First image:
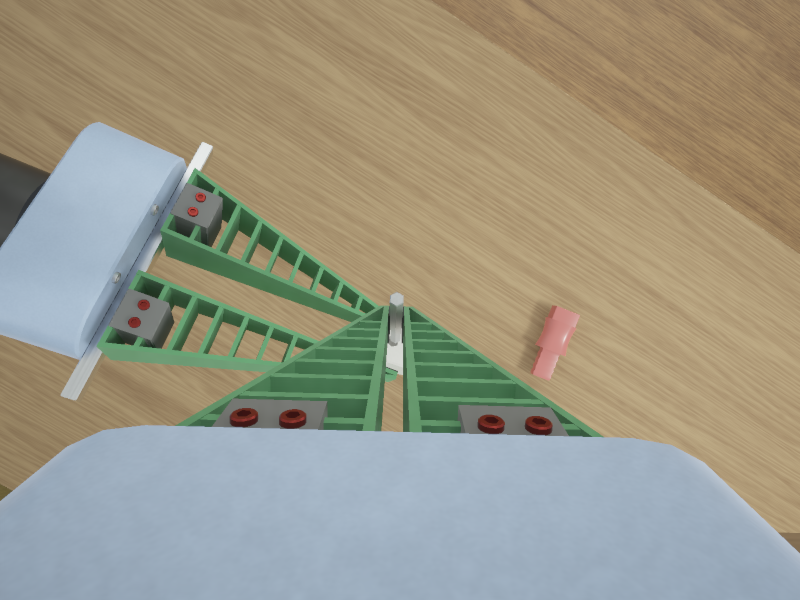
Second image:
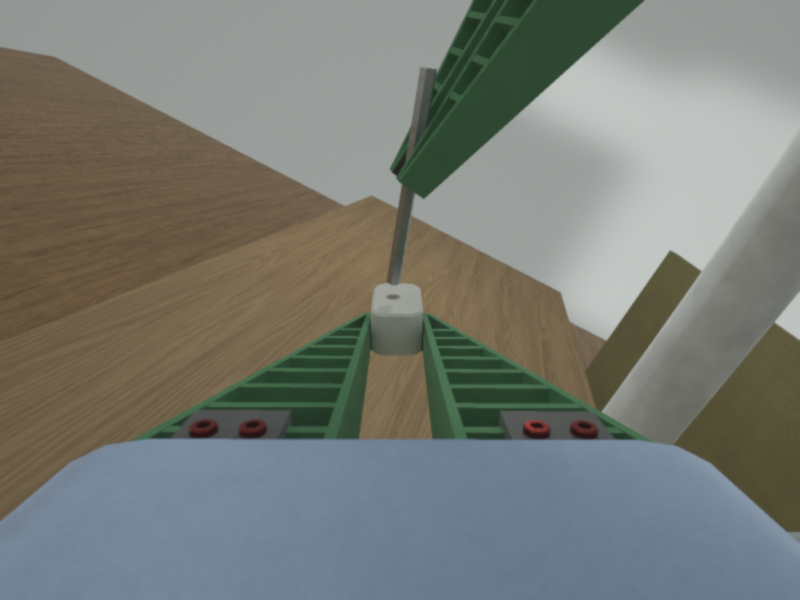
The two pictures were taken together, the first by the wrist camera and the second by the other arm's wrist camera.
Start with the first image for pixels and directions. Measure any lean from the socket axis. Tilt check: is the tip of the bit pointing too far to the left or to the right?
right
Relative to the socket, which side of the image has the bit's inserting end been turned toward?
Right
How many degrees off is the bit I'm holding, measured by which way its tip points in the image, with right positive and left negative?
10.6°
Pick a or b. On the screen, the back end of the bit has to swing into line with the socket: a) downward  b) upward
b
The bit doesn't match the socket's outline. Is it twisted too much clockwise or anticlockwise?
anticlockwise
